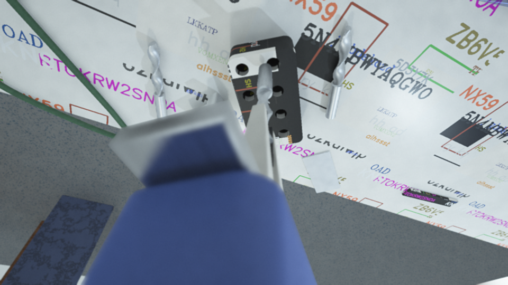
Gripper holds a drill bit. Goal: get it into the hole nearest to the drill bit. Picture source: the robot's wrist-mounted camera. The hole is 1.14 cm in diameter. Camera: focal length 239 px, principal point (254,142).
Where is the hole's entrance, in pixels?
(273,64)
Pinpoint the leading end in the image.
(265,69)
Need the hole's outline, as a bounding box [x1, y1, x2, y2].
[266, 57, 280, 70]
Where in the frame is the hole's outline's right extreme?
(280,63)
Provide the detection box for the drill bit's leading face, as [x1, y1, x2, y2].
[259, 63, 270, 74]
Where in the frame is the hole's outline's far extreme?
(273,70)
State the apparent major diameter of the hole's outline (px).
14 px
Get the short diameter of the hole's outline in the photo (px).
13 px
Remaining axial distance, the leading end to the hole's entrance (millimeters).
4.9 mm
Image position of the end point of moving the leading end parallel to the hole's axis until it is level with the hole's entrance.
(265,66)
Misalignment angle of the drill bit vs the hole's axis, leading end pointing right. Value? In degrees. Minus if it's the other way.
1
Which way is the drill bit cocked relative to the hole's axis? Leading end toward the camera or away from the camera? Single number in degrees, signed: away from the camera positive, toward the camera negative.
5
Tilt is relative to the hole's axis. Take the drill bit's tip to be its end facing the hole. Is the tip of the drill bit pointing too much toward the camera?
No
